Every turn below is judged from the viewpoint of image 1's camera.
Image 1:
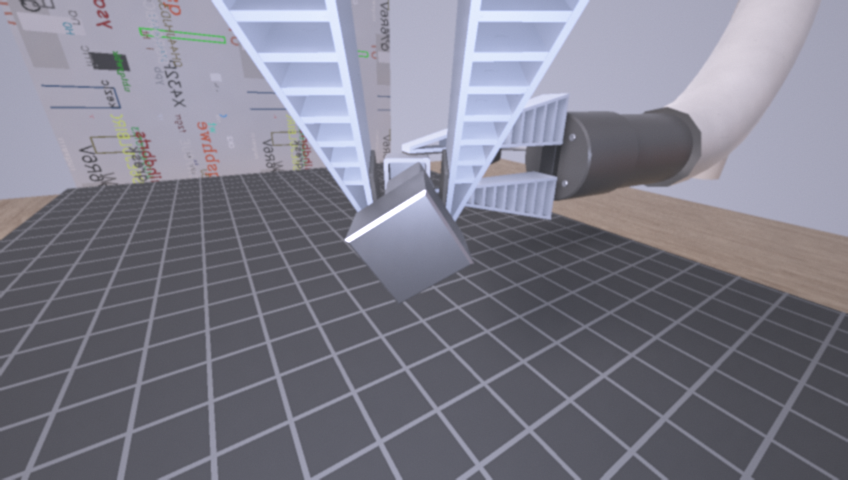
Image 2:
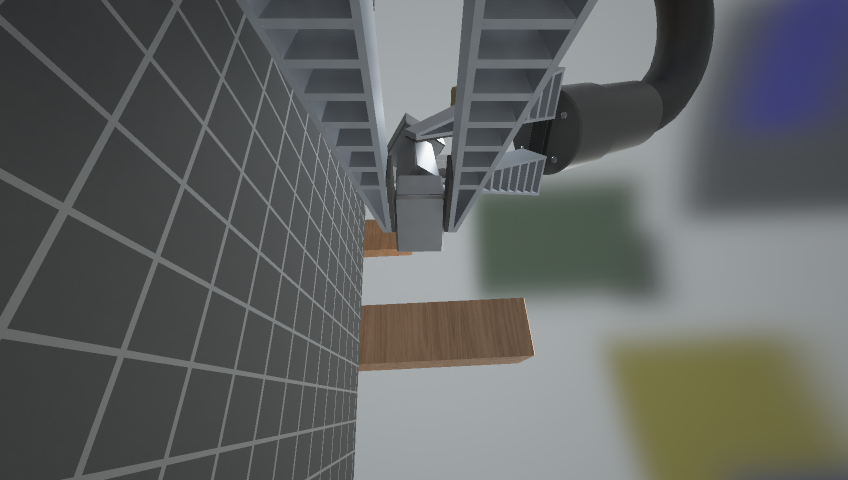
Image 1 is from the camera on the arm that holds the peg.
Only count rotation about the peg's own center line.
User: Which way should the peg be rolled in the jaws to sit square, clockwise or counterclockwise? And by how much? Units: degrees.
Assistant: clockwise, 31.9°
